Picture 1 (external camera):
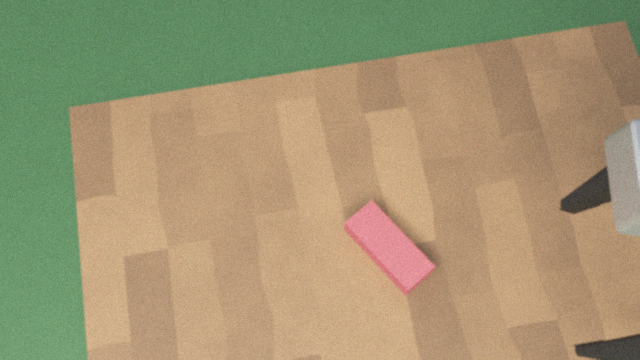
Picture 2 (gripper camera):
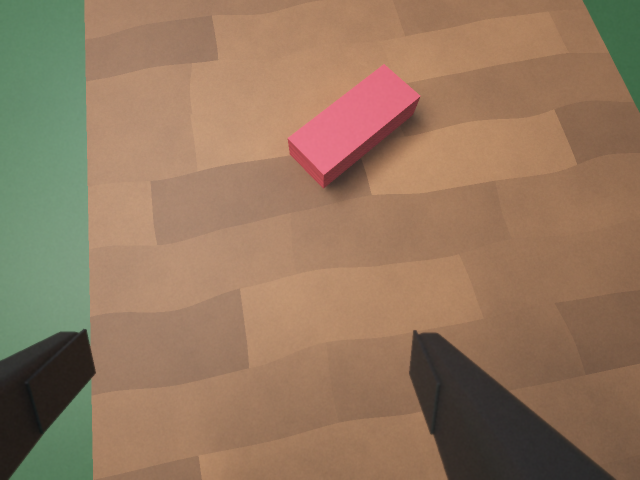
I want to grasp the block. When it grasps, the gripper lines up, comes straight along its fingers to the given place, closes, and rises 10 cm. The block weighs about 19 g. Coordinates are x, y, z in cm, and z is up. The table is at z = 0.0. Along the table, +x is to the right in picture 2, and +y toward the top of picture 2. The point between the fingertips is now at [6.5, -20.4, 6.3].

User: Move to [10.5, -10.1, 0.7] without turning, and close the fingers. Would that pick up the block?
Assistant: Yes

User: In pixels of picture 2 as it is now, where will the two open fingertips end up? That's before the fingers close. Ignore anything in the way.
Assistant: [283, 122] and [452, 123]

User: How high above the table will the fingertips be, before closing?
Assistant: 0.7 cm

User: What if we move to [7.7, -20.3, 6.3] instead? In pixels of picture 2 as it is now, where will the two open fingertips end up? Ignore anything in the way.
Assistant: [139, 346] and [457, 347]
